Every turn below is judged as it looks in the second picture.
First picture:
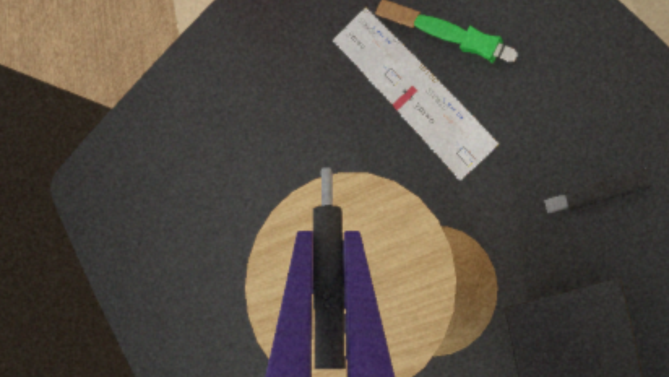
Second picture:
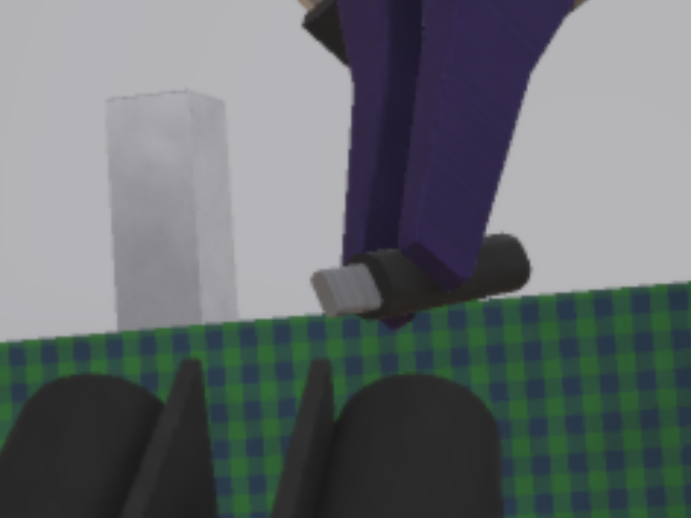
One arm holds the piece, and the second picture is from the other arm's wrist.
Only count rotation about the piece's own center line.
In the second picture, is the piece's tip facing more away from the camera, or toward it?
toward
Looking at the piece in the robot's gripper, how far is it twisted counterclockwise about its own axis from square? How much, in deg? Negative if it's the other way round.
-6
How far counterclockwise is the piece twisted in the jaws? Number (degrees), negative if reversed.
-6
